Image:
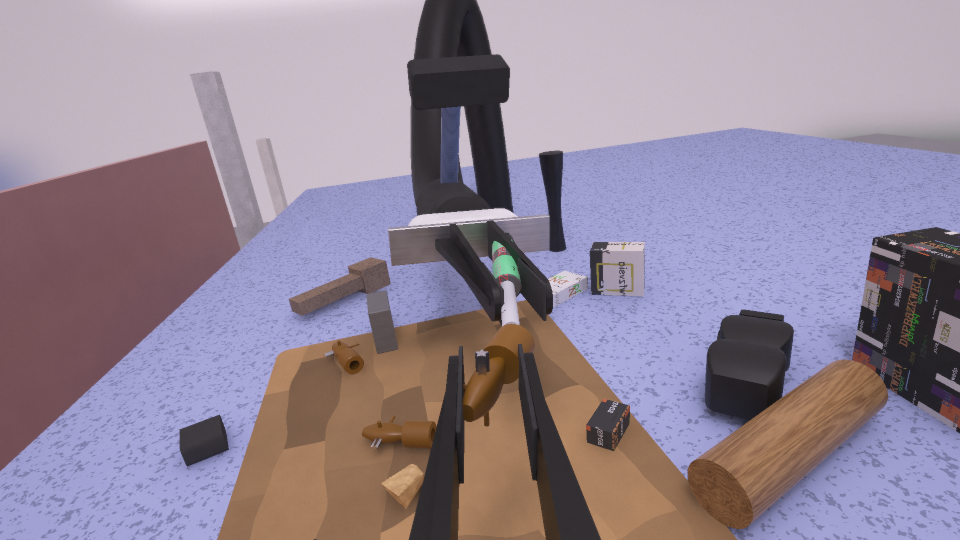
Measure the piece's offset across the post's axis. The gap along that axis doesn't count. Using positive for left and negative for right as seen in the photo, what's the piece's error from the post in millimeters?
-1.0 mm
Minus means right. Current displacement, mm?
-1.0 mm
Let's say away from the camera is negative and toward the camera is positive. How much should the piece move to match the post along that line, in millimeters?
-3.7 mm
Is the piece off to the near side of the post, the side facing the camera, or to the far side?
near
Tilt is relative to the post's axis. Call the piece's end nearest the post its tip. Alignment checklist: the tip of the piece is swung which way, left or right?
right
